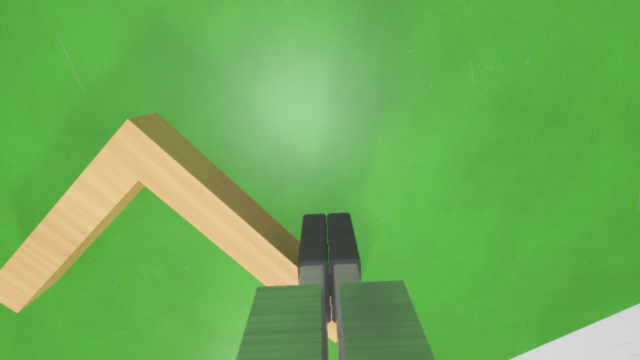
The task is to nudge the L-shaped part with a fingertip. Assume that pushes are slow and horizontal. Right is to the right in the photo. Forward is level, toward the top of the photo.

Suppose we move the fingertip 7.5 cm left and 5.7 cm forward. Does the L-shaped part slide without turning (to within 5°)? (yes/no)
yes

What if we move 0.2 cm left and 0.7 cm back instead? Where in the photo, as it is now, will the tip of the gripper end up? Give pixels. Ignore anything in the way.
[323, 252]

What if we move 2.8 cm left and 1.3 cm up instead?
[260, 254]

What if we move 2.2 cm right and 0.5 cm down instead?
[375, 232]

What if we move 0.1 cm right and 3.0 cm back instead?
[328, 294]
